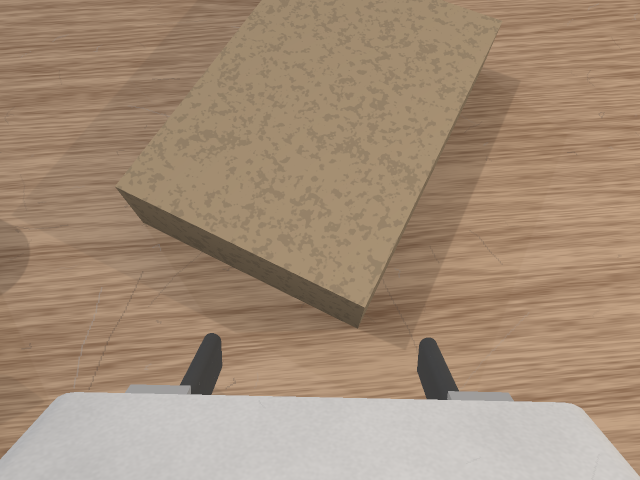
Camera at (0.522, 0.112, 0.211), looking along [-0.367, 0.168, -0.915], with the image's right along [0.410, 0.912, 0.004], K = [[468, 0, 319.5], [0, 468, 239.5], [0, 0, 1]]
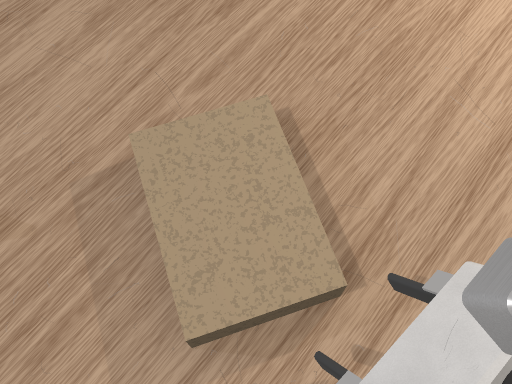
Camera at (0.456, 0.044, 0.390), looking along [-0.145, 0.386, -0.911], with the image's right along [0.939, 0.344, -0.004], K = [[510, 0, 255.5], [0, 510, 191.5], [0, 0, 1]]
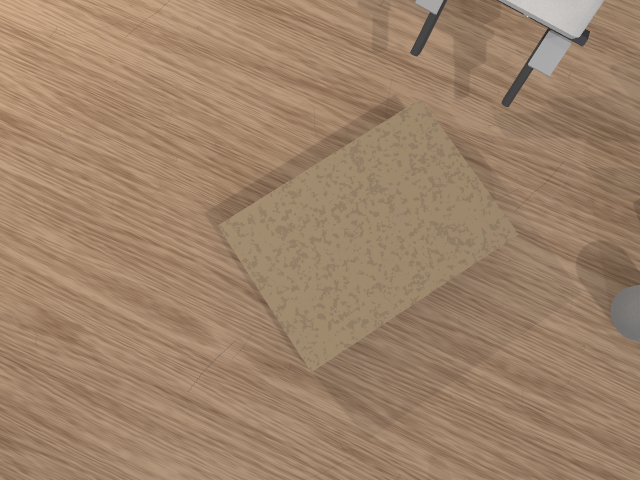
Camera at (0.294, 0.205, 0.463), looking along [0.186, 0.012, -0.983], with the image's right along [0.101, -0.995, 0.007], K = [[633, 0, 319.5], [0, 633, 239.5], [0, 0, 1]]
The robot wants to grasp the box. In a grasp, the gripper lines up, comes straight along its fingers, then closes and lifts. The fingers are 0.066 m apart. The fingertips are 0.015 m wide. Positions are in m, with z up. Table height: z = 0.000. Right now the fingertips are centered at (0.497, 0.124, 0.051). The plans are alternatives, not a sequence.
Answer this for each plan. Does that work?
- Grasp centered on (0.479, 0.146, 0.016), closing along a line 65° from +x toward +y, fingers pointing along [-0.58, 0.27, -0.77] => No
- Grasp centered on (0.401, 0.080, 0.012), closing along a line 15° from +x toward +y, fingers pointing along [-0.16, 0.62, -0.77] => No
